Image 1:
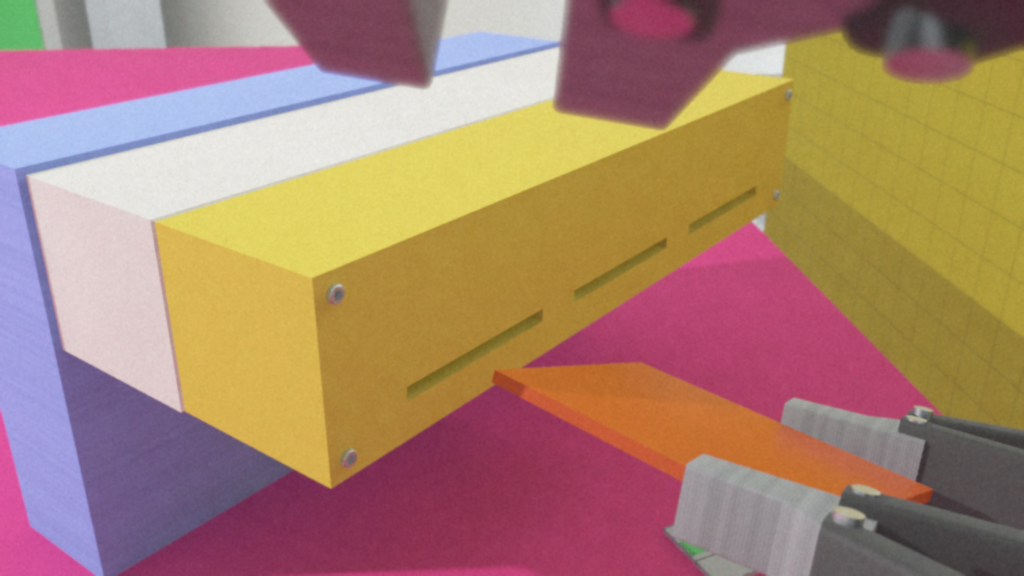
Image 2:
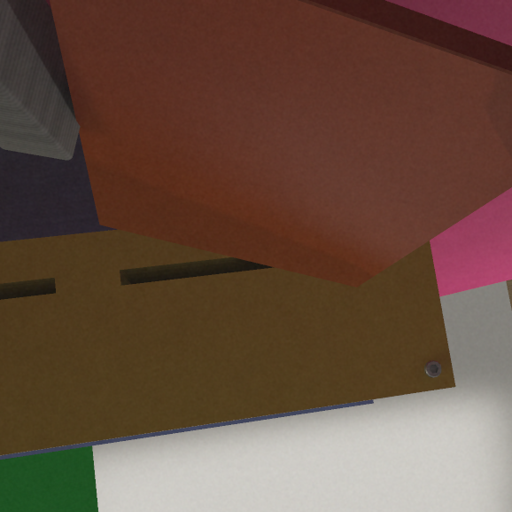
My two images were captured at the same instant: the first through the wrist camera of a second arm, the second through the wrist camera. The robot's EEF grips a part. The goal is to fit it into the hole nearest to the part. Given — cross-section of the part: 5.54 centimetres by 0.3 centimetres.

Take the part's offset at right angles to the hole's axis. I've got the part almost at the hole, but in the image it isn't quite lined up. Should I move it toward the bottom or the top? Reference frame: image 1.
bottom

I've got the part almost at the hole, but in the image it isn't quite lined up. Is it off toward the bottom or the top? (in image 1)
top

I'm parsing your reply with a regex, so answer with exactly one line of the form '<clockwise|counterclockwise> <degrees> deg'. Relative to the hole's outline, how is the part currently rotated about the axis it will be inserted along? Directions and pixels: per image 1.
clockwise 18.6 deg

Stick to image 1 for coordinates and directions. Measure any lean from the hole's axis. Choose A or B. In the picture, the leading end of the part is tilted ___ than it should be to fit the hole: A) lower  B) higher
B

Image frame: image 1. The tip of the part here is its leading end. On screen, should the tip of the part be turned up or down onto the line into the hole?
down

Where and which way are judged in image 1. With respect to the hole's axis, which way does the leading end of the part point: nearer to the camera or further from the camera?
further

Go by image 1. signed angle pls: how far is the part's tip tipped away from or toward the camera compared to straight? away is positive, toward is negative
+7.6°

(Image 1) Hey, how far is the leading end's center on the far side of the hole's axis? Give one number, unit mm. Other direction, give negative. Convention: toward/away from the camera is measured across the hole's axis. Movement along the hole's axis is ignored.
-3.3

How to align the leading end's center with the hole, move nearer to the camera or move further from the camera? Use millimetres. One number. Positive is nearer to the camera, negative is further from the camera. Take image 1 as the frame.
-3.3
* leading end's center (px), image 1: (571, 371)
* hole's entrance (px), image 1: (480, 351)
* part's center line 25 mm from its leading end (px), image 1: (652, 409)
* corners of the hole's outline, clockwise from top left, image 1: (406, 387), (542, 308), (542, 321), (407, 401)
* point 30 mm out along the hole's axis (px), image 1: (574, 386)
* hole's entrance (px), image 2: (231, 264)
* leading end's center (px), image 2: (235, 251)
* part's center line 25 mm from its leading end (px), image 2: (256, 211)
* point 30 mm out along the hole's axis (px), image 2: (228, 230)
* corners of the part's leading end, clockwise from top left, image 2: (103, 211), (358, 274), (356, 287), (99, 225)
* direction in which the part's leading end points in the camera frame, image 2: [-0.26, 0.16, 0.95]
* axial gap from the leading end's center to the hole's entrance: 29.7 mm
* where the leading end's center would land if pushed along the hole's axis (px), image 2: (237, 281)
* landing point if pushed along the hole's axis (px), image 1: (477, 337)

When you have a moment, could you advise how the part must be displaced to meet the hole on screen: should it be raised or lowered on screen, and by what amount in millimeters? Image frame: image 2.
Raised, 4.4 mm

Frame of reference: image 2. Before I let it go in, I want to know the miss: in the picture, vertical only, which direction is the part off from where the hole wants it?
Down
